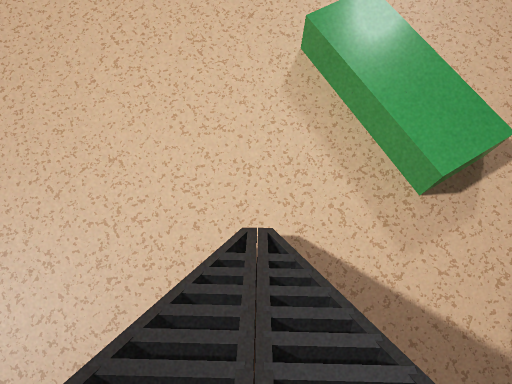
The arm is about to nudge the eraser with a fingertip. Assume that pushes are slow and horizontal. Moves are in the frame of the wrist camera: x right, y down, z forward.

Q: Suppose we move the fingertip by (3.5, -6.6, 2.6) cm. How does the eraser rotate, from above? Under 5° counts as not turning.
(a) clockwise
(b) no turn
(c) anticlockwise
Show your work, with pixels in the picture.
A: The push goes from (257, 245) to (368, 22).
In the picture, it goes mostly up.
The center of mass is at (394, 85). Projected to the push's height, it's at (391, 89).
The push's line passes left of the center of mass.
Pushing up, left of the center of mass, turns it clockwise.
Answer: a
